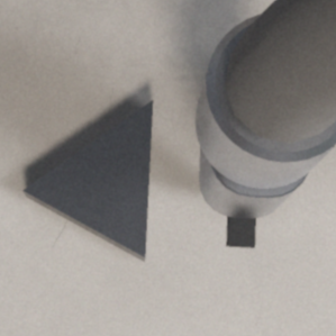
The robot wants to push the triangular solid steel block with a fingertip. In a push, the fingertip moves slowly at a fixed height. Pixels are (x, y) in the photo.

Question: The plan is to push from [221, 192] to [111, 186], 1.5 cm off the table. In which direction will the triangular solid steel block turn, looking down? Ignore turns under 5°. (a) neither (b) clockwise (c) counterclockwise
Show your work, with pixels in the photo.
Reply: In the photo, it goes mostly left.
The center of mass is at [107, 185].
The push's line passes through the center of mass.
Pushing left, through the center of mass, slides it with almost no turn.
Answer: a
